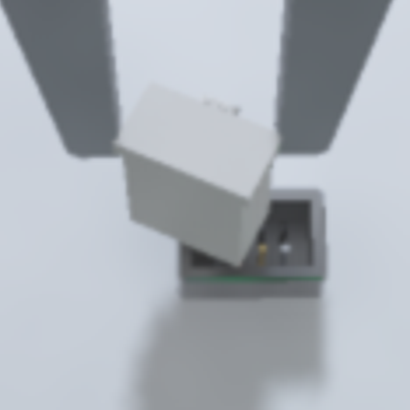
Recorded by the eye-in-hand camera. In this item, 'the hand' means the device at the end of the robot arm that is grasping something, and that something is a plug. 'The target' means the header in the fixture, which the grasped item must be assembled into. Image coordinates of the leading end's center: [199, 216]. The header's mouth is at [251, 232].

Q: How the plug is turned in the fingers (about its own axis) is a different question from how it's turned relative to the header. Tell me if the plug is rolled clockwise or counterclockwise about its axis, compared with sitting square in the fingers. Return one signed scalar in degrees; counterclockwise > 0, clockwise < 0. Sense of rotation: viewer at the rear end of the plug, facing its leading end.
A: -26

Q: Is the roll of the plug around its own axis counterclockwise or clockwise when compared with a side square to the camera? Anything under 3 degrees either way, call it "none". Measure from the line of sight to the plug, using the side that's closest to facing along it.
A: Clockwise

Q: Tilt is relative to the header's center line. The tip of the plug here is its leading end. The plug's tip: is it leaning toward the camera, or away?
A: toward

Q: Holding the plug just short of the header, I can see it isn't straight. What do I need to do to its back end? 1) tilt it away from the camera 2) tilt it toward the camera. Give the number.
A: 2

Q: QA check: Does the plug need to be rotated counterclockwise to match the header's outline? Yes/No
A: Yes

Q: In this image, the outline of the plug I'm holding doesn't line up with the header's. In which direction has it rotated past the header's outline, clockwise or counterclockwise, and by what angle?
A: Clockwise, 26°.

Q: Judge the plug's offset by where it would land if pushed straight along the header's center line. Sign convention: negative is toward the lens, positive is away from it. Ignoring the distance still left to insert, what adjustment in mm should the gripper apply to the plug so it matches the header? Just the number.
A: -1.0

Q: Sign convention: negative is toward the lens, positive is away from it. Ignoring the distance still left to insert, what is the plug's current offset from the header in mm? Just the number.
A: 1.0

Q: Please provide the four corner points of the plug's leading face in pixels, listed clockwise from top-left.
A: [161, 167], [268, 212], [238, 268], [130, 221]

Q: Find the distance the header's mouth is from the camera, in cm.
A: 13.3 cm

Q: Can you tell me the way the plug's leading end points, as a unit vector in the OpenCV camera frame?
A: [0.00, 0.37, 0.93]

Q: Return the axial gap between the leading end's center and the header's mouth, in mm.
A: 1.8

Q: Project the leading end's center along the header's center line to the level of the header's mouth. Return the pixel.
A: [199, 222]

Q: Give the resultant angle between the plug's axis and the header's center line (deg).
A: 7
